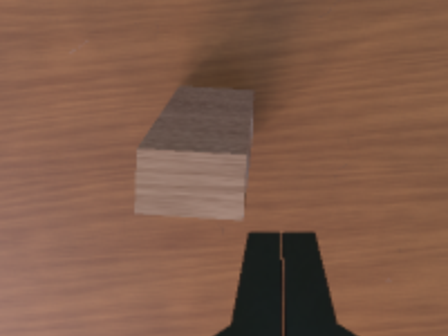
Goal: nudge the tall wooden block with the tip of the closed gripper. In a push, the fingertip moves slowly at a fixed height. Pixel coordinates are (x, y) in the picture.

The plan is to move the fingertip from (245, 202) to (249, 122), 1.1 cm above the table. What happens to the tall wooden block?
It slides, and turns counterclockwise by about 25° (seen from above).
